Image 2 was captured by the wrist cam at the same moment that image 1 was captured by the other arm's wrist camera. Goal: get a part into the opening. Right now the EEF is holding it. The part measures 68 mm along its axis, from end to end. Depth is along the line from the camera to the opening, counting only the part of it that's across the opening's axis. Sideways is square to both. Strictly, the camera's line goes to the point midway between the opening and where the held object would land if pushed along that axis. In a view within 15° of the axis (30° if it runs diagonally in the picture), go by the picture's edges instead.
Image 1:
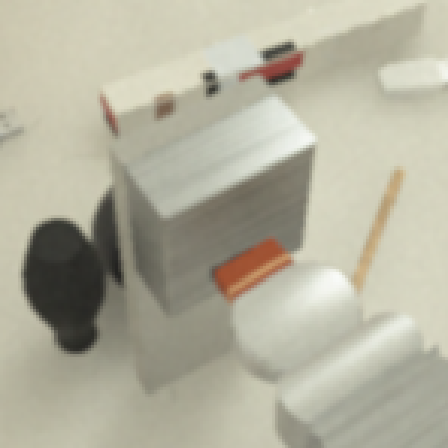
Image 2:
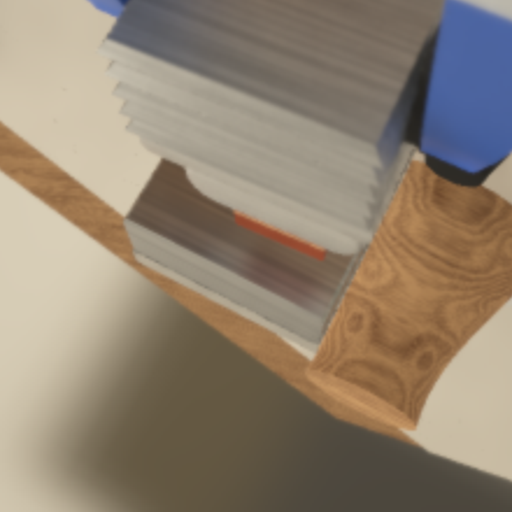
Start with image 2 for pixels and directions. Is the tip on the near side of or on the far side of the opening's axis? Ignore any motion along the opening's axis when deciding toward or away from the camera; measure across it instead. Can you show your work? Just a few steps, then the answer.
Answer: Image 2: tip at (285, 229), opening at (302, 125)
Image 1: tip at (243, 260), opening at (238, 260)
Let g be the gap along the axis, d the offset away from image 2's camera, and s the offset to the right in image 2
s ≈ -1.2 mm
In image 2 it looks -18.8 mm out along the axis: 0.43 g + 0.9 d + 0.01 s = -18.8
In image 1 it looks 0.5 mm out along the axis: 0.89 g + 0.46 d + 0.01 s = 0.5
Solving: g = 15.1 mm, d = -28.1 mm
So: Near side

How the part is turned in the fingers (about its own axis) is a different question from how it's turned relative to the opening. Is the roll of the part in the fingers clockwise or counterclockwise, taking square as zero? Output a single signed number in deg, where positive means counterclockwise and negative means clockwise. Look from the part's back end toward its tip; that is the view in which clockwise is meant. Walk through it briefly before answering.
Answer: Across its tip, its midline runs from (245, 212) to (327, 247)
Square in the fingers, that would run from (245, 210) to (326, 249)
So it's rolled about 2° counterclockwise
So: +2

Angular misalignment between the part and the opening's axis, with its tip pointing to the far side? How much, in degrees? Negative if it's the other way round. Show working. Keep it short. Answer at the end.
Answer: Tip at (285, 229)
50 mm back along its center line: (282, 91)
If it were straight, that would be at (297, 101)
The difference has a component of 9.6 px to the far side
At about 6.99 px/mm, that's 9.6 / 6.99 = 1.4 mm
Its back end leans asin(1.4 / 50) = 2° that way, so its tip points to the near side
So: -2

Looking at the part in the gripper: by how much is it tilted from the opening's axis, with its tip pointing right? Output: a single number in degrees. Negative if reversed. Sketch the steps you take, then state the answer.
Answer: Tip at (285, 229)
50 mm back along its center line: (282, 91)
If it were straight, that would be at (297, 101)
The difference has a component of 15.6 px left
At about 7.86 px/mm, that's 15.6 / 7.86 = 2.0 mm
Its back end leans asin(2.0 / 50) = 2° that way, so its tip points right
So: +2
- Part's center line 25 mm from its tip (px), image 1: (307, 336)
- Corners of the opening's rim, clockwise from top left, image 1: (210, 268), (267, 239), (266, 252), (210, 281)
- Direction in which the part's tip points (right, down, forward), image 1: [-0.54, -0.69, 0.48]
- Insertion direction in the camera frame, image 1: [-0.50, -0.70, 0.50]
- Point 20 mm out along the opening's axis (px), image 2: (307, 78)
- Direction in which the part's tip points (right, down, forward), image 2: [0.04, 0.42, 0.91]
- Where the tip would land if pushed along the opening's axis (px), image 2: (283, 255)
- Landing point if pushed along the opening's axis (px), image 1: (209, 216)

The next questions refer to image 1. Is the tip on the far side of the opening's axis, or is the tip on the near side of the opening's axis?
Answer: Near side

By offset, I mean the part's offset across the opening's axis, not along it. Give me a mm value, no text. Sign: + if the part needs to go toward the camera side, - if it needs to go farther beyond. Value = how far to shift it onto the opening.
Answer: -28.0
